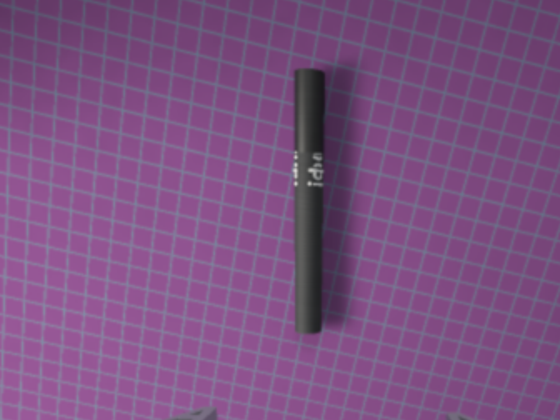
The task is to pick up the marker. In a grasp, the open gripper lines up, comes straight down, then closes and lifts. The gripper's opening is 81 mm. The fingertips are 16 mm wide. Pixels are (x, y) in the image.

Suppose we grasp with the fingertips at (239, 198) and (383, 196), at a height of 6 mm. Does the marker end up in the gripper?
Yes.
